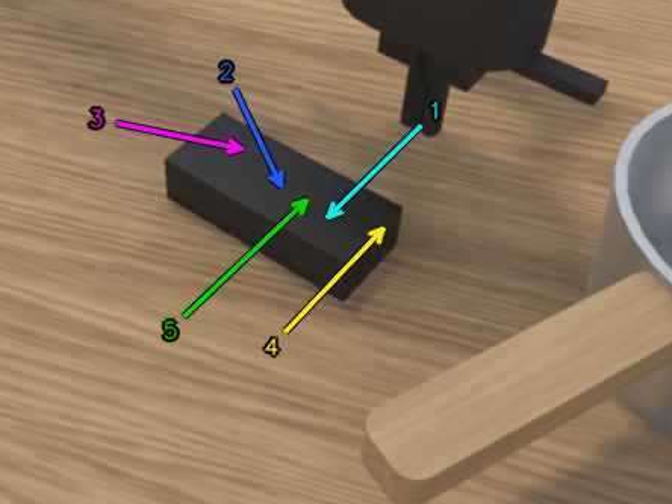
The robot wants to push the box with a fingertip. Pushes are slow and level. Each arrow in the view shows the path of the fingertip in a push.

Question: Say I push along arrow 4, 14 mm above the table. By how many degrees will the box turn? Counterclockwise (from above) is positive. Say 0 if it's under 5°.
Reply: 31
